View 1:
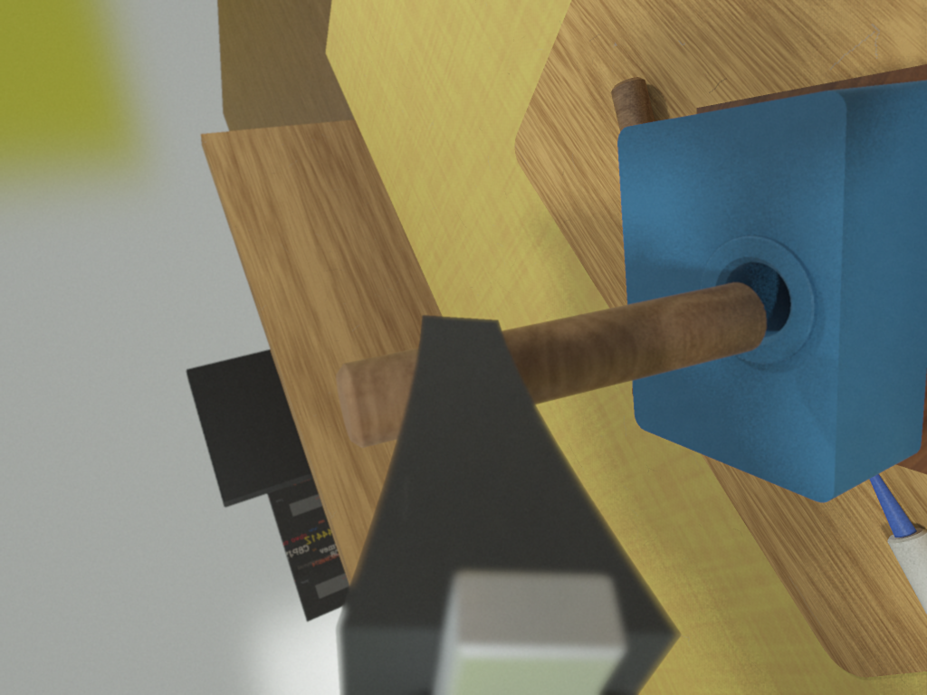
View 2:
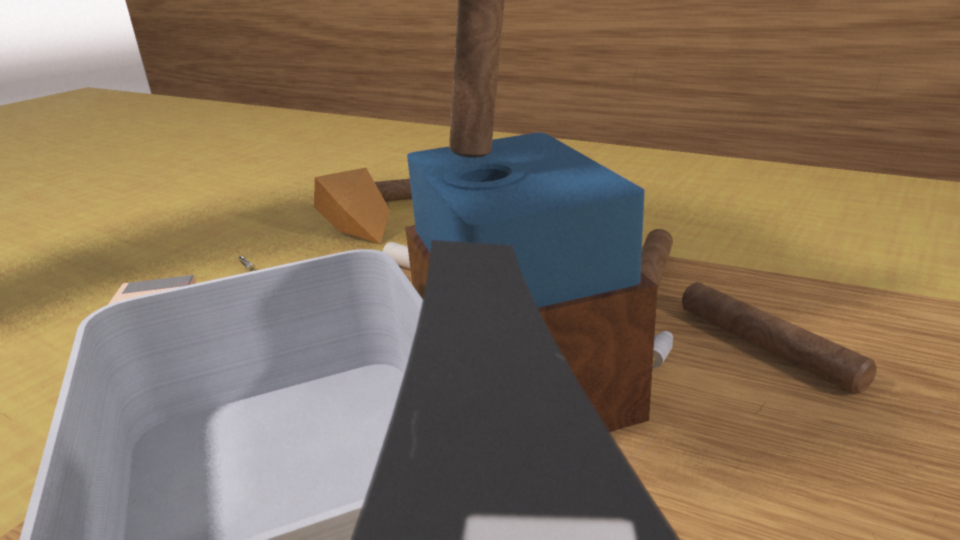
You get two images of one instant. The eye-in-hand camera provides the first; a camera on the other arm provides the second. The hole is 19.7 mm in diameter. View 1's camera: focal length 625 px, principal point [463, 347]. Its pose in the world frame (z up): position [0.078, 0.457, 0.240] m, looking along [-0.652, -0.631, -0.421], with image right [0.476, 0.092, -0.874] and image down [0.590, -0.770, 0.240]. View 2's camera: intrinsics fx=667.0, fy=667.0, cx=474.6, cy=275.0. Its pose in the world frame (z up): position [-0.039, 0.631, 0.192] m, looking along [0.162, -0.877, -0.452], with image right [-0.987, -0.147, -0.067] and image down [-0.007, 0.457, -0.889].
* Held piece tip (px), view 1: [744, 316]
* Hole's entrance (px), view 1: [751, 301]
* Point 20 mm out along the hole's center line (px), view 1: [694, 318]
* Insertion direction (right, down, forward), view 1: [0.87, -0.24, 0.42]
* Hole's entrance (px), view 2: [483, 172]
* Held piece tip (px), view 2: [470, 153]
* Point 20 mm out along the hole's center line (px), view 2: [480, 123]
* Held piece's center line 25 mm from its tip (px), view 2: [474, 89]
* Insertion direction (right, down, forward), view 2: [0.07, 0.89, 0.45]
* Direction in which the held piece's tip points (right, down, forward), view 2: [-0.08, 0.90, 0.42]
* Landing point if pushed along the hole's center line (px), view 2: [471, 173]
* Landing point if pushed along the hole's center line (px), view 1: [768, 308]

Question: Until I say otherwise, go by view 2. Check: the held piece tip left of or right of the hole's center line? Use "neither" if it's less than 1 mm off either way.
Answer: Left

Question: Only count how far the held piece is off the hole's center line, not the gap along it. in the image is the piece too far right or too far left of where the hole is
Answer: too far left

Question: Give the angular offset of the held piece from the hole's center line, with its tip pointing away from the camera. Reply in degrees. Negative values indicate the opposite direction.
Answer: -1.8

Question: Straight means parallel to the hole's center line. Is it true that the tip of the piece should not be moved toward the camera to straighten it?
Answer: Yes

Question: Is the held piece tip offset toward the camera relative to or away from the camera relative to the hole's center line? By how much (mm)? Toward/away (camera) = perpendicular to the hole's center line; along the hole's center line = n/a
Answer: Toward, 0.3 mm

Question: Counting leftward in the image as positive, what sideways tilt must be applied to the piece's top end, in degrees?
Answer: 8.3°

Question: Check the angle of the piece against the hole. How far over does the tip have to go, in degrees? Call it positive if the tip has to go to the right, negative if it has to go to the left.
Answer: +8.3°
